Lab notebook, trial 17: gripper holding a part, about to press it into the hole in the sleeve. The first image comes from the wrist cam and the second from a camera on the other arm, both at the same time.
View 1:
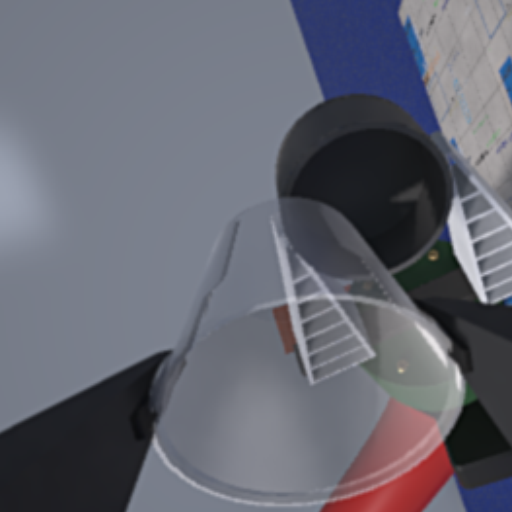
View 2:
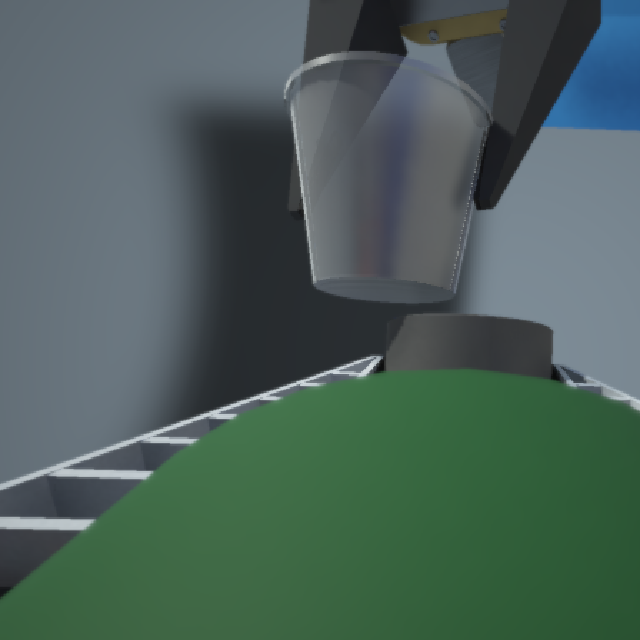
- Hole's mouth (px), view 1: [368, 208]
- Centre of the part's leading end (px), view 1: [288, 265]
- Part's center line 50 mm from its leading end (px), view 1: [310, 406]
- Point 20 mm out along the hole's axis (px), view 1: [384, 244]
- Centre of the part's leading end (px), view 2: [386, 291]
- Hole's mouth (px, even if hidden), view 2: [471, 328]
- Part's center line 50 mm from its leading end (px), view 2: [393, 131]
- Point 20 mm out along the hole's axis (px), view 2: [474, 264]
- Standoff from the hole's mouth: 9.9 mm
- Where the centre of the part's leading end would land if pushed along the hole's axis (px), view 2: [384, 323]
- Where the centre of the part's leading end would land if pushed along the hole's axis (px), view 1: [285, 247]
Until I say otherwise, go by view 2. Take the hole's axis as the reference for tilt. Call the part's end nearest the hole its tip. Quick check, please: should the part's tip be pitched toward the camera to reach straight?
Yes
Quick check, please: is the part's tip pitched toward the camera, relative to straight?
No
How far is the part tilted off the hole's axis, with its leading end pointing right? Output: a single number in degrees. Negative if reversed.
0.9
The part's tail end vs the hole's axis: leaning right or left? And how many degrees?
Left, 0.9°
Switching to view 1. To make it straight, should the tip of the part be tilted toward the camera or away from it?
The tip should be tilted 2.2° away from the camera.
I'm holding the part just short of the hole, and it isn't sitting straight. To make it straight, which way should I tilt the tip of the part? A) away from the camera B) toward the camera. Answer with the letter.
A
